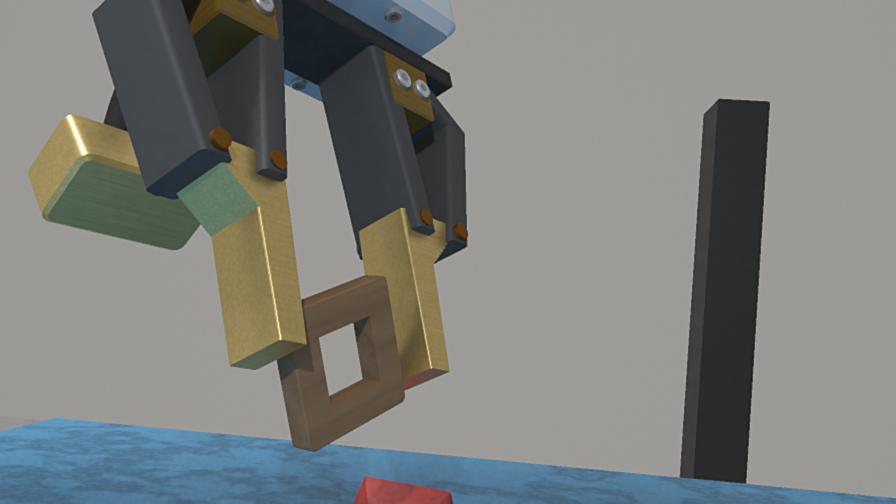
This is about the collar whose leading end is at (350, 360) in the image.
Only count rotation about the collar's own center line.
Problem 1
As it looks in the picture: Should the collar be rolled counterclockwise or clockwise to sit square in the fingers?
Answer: Clockwise

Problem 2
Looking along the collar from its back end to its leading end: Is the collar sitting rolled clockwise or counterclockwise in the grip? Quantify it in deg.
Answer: 27° clockwise

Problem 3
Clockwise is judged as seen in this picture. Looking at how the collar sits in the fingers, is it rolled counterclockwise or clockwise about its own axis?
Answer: Counterclockwise
